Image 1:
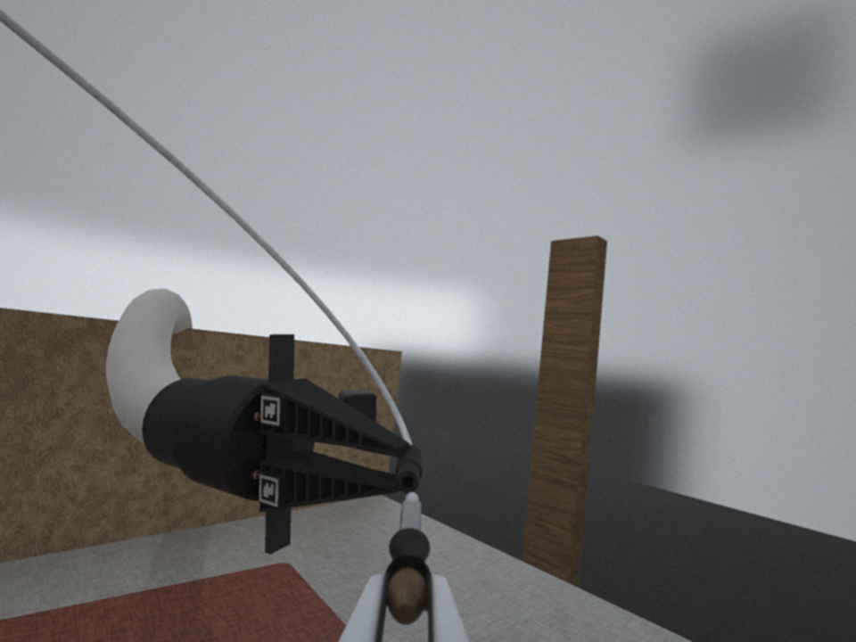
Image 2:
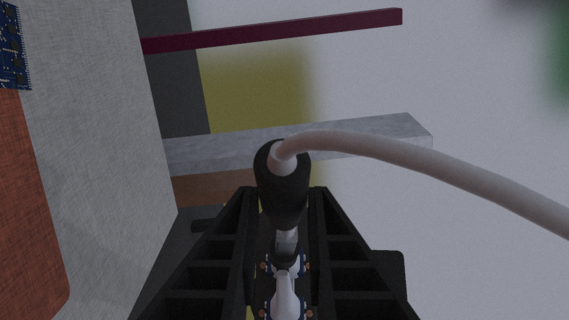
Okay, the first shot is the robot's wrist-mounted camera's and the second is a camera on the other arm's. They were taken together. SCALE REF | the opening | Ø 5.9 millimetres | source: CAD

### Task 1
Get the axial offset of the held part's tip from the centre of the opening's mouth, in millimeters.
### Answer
21.8 mm
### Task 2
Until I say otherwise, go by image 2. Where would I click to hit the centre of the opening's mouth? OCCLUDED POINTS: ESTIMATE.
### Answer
x=284, y=215
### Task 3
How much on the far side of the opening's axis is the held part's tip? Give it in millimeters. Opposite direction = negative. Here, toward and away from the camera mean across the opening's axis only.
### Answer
2.5
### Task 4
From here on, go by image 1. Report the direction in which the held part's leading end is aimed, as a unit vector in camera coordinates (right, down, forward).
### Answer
[-0.01, -0.05, 1.00]
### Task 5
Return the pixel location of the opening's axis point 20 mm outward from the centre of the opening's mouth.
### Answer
x=406, y=498
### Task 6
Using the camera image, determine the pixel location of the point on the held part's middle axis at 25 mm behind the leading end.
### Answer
x=410, y=528
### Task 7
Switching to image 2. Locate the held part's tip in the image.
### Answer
x=288, y=225
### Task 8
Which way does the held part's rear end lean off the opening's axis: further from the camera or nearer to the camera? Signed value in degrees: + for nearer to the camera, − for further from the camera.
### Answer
-0.2
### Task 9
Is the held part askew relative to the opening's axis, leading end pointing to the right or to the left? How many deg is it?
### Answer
Right, 3.2°
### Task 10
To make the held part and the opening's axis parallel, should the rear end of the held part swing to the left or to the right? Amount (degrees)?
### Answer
Right, 3.2°
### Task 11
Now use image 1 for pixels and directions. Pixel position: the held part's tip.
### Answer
x=412, y=497
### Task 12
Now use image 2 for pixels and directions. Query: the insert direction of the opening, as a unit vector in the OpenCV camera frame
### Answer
[-0.01, -0.40, -0.92]
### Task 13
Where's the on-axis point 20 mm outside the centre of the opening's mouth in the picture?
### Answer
x=285, y=231
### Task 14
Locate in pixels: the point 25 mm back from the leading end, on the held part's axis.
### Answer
x=285, y=241
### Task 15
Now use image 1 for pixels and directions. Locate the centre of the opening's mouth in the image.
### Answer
x=407, y=482
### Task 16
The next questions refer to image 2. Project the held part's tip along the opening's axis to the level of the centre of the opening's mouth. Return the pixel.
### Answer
x=288, y=207
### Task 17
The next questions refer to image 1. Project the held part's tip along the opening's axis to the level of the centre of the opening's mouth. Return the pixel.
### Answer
x=413, y=479
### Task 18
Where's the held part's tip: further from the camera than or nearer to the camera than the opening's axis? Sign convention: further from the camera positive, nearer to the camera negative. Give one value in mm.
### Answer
-1.4
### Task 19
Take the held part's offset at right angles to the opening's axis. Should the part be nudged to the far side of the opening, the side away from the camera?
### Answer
Yes
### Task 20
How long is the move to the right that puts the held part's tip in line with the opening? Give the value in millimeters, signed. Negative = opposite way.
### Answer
-2.4
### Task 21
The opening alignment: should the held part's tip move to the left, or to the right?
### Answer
Left
